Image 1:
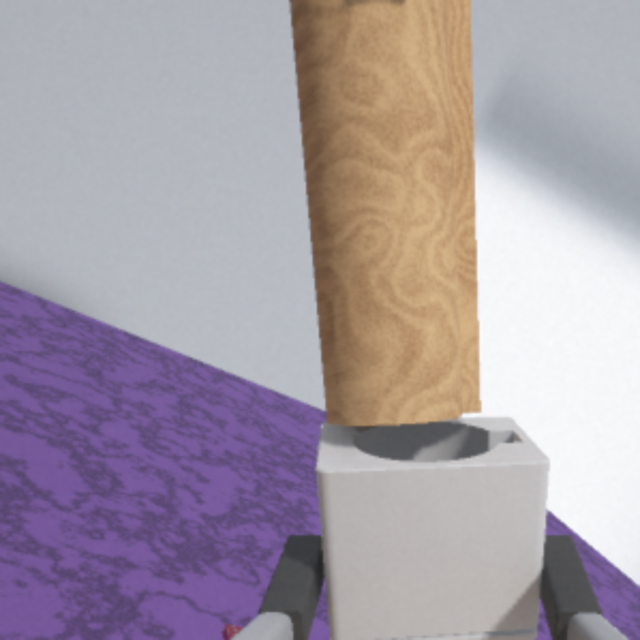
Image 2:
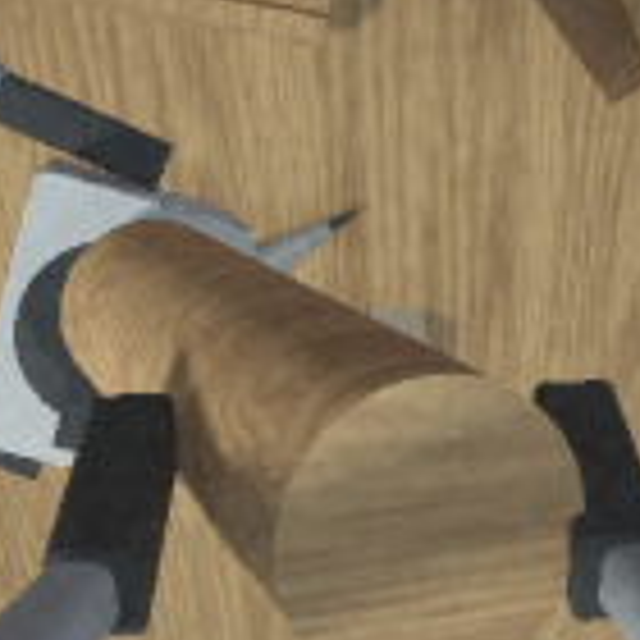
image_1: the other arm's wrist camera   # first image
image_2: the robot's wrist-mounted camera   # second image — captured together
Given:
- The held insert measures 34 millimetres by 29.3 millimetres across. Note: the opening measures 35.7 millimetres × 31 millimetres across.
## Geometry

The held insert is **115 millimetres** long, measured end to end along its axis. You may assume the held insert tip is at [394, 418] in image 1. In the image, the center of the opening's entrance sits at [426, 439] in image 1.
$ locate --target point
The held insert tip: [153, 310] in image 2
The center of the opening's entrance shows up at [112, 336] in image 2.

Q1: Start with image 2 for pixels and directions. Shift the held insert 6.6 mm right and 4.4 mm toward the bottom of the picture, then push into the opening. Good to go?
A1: Not yet. That move goes the wrong way. Swing the held insert's tail end 10° left, pivoting on its tip. Turn it 19° clockwise, as seen from its tail end. Shift the held insert 6.6 mm left and 4.4 mm toward the bottom of the picture. Then push it straight in.
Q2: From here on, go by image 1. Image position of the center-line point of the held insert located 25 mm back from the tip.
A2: [387, 295]
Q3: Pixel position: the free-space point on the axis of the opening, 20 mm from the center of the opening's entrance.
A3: [425, 342]
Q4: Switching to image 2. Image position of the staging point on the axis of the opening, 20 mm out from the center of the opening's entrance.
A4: [113, 358]
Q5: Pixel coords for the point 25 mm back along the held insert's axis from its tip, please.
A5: [190, 340]
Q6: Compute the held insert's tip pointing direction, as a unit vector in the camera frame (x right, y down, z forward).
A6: [-0.35, -0.24, 0.91]
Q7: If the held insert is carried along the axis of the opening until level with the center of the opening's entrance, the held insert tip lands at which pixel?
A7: [152, 307]
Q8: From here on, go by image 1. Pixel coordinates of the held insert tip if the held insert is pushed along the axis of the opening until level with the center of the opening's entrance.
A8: [395, 434]
